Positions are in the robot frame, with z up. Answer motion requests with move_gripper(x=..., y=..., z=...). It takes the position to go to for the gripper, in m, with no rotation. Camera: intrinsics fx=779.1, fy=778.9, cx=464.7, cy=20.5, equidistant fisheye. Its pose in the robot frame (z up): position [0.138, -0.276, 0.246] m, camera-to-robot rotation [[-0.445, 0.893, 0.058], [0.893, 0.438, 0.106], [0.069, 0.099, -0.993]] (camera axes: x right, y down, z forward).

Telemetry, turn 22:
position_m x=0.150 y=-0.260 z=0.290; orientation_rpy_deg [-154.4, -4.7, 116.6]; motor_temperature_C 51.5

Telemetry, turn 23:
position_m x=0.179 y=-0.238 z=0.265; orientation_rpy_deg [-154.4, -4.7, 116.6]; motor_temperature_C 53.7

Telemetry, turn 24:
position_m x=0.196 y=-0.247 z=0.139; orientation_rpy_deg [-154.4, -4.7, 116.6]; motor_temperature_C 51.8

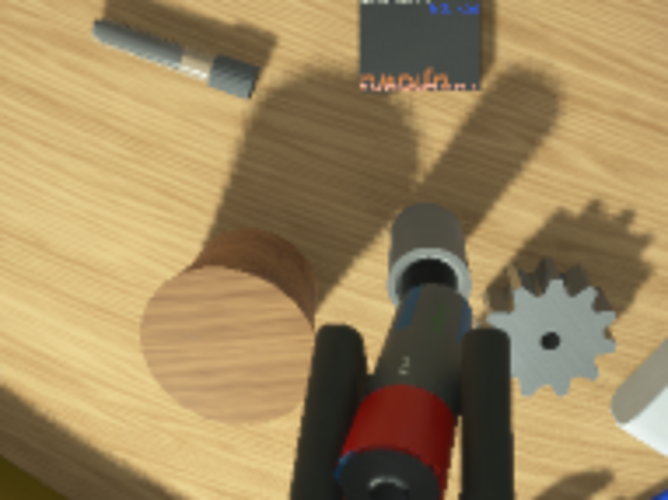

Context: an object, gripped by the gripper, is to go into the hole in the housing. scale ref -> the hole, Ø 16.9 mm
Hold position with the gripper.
move_gripper(x=0.196, y=-0.247, z=0.139)
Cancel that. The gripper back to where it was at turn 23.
move_gripper(x=0.179, y=-0.238, z=0.265)
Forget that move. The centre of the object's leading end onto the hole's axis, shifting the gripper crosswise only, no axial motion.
move_gripper(x=0.222, y=-0.233, z=0.139)
